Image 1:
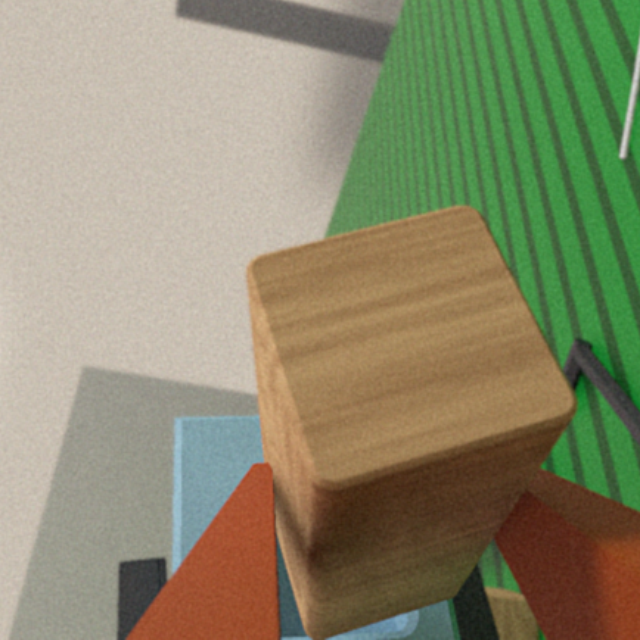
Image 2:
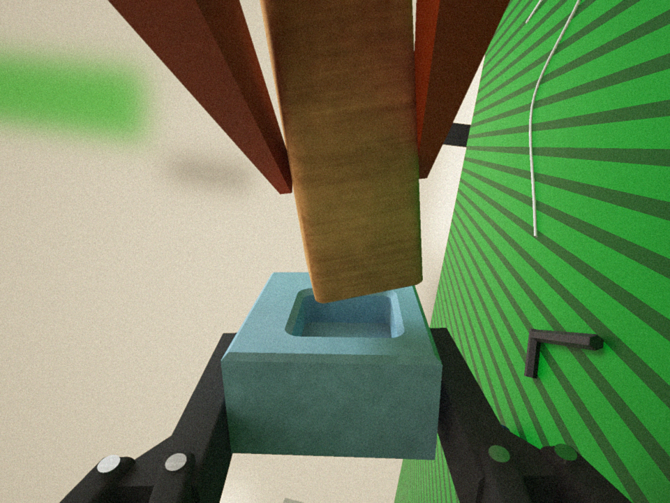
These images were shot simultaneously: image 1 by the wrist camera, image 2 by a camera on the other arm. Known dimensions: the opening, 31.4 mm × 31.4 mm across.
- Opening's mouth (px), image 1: [326, 556]
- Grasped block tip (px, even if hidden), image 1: [360, 542]
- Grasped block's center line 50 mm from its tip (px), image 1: [380, 446]
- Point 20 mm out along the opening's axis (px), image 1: [338, 513]
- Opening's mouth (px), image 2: [345, 309]
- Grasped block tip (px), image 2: [359, 270]
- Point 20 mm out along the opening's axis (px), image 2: [345, 251]
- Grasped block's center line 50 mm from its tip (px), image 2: [339, 95]
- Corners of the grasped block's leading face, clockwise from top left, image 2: [307, 259], [391, 243], [422, 283], [319, 304]
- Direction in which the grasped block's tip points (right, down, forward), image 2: [0.13, 0.90, 0.43]
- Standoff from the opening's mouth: 15.1 mm
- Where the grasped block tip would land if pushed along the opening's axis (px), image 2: [359, 315]
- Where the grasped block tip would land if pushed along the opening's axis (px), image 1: [349, 572]
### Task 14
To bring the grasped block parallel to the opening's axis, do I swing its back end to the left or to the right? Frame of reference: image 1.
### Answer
Right
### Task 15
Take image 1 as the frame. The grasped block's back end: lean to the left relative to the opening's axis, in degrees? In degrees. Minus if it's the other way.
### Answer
2.4
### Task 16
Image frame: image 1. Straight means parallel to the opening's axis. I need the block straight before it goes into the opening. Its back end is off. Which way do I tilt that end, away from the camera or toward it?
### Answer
Away from the camera.
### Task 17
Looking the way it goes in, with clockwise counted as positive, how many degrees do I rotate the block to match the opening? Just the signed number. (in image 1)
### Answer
+12.5
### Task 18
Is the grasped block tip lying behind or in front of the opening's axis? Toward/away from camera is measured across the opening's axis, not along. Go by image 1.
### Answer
In front
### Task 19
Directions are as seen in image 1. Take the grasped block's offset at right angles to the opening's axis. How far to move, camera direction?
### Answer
1.8 mm away from the camera.
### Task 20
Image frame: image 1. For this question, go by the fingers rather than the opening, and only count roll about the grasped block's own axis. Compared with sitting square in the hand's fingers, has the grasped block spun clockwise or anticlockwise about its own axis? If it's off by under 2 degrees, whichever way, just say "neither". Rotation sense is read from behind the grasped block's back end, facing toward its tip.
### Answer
Anticlockwise
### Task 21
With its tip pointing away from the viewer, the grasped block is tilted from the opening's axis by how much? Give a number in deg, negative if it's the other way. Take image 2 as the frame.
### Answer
8.0
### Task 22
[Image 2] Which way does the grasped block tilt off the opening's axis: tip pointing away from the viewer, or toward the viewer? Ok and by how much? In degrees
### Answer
Away, 8.0 degrees
